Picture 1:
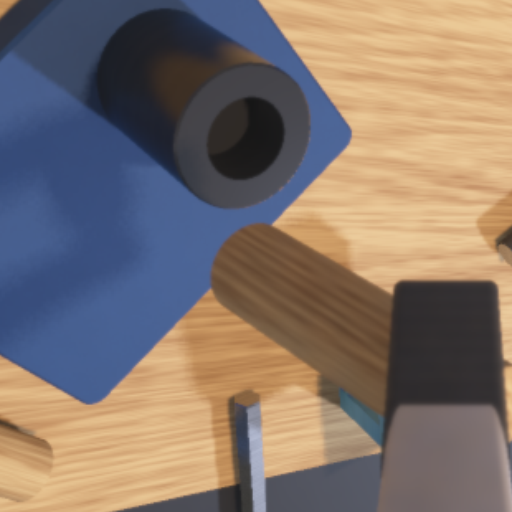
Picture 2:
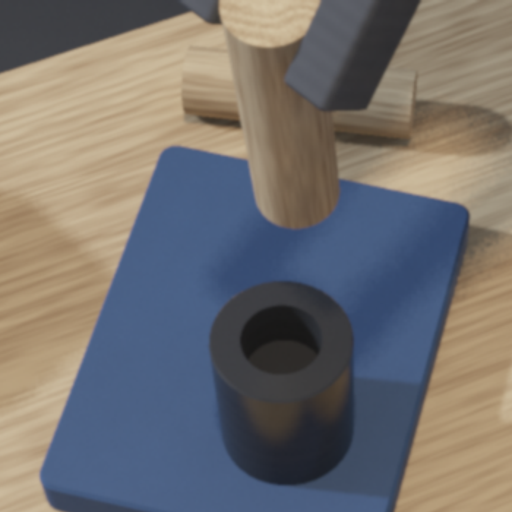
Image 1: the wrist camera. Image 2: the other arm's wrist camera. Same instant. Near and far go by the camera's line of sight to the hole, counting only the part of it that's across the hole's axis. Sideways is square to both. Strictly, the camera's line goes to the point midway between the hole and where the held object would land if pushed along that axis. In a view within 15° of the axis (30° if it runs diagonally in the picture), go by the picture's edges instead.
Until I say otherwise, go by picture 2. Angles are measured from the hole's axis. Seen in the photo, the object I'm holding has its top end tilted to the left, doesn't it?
Yes
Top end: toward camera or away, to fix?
away
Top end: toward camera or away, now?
toward
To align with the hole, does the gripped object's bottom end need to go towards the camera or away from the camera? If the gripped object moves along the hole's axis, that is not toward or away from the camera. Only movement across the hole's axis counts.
towards
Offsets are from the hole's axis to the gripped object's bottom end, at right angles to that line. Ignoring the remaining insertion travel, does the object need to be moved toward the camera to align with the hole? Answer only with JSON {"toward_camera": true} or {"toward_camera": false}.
{"toward_camera": true}
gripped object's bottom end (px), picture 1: (251, 267)
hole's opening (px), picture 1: (246, 139)
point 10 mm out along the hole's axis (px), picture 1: (278, 162)
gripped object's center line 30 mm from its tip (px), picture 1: (385, 352)
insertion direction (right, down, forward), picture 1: [-0.63, -0.51, 0.59]
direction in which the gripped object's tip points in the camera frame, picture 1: [-0.71, -0.42, 0.56]
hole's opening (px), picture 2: (281, 339)
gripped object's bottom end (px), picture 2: (297, 191)
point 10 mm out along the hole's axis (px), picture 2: (278, 307)
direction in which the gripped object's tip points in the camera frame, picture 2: [0.03, 0.32, 0.95]
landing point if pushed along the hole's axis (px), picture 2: (301, 269)
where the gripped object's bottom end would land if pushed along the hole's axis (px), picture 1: (183, 206)
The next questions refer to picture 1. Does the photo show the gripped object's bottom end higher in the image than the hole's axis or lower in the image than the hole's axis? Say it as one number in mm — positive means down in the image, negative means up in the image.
15.3
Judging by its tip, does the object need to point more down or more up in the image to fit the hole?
up
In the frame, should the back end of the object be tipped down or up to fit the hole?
down
